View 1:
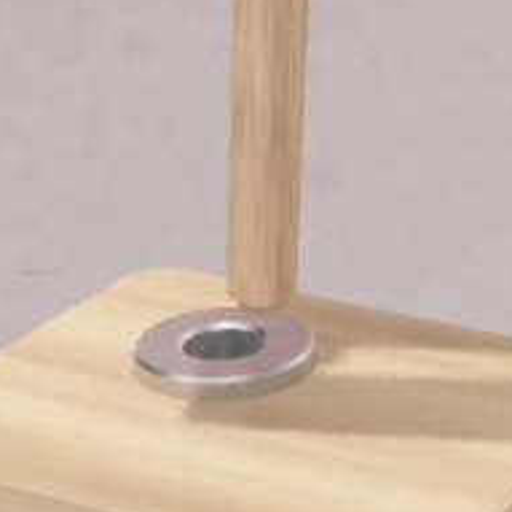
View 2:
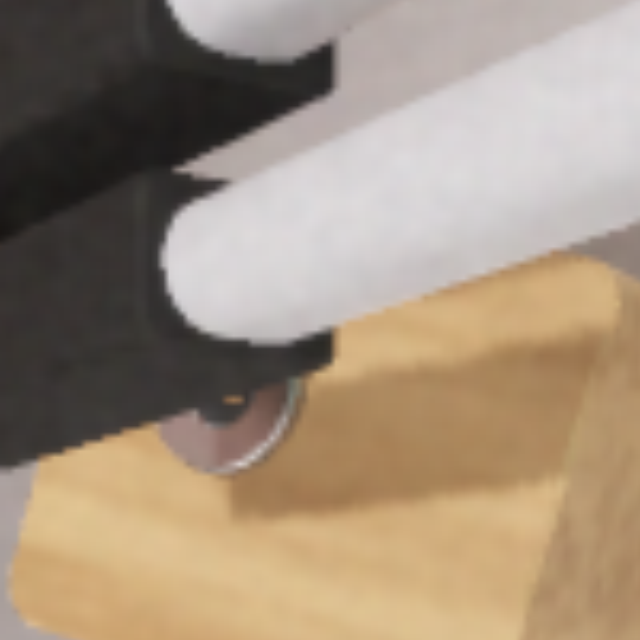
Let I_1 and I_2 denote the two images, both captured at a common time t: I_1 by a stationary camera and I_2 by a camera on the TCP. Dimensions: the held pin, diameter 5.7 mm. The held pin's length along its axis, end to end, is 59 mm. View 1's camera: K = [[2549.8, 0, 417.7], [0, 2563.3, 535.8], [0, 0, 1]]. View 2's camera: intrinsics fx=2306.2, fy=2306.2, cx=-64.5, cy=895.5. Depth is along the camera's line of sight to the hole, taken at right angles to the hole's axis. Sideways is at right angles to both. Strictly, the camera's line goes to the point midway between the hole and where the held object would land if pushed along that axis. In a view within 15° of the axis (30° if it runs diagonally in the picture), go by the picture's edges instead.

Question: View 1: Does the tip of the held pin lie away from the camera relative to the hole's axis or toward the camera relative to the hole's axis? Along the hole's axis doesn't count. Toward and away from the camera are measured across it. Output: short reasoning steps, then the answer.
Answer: View 1: tip at (260,301), hole at (223,340)
View 2: tip at (230,372), hole at (220,383)
Let g be the gap along the axis, d the offset away from view 1's camera, and s the offset to the right in view 1
s ≈ 3.2 mm
In view 1 it looks 3.0 mm out along the axis: 0.92 g + 0.4 d = 3.0
In view 2 it looks -1.2 mm across the axis (down is positive): -0.78 d - 0.62 s = -1.2
Solving: g = 3.7 mm, d = -1.0 mm
Final answer: Toward
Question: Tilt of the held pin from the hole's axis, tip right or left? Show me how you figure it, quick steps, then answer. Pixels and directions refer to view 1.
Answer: Tip at (260,301)
20 mm back along its center line: (268,66)
If it were straight, that would be at (245,62)
The difference has a component of 22.5 px right
At about 12.89 px/mm, that's 22.5 / 12.89 = 1.7 mm
Its rear end leans asin(1.7 / 20) = 5° that way, so its tip points left
Final answer: Left
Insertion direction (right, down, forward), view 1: [0.03, 0.88, 0.47]
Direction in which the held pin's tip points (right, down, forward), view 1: [-0.06, 0.86, 0.50]
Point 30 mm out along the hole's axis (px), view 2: (5,316)
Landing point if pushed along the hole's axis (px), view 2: (254,379)
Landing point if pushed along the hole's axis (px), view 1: (263,343)
